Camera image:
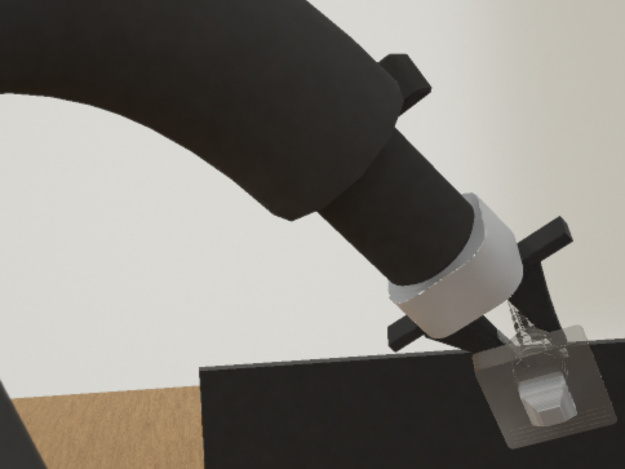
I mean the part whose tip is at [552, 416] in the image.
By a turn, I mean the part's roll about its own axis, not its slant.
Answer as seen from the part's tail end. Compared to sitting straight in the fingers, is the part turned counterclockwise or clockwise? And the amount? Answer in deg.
counterclockwise, 18.9 degrees
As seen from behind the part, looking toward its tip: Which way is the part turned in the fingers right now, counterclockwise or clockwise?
counterclockwise
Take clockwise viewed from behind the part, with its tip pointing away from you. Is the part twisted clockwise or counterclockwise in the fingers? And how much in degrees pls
counterclockwise, 18.9 degrees
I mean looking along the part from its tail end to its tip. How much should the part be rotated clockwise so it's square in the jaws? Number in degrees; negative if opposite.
18.9
